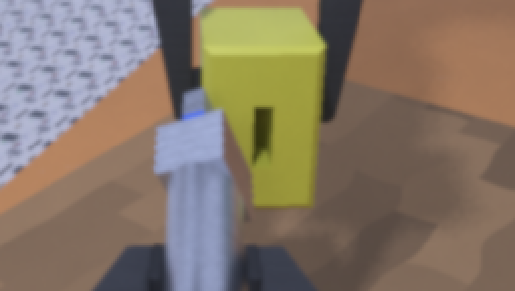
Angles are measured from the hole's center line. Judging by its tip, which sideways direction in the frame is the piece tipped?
Right
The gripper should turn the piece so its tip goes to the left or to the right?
So the tip goes to the left.
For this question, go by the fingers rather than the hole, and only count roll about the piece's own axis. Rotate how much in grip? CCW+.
-20°
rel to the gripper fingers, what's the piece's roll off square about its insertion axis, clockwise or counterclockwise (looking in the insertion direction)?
counterclockwise
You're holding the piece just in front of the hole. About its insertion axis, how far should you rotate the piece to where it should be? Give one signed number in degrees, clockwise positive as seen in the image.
+20°
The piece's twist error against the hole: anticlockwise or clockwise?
The twist error is anticlockwise.
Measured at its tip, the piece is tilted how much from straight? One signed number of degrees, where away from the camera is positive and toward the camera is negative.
-18°
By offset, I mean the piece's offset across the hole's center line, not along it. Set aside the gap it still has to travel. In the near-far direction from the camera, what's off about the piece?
It's too near the camera.
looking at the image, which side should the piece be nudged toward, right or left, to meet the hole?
right
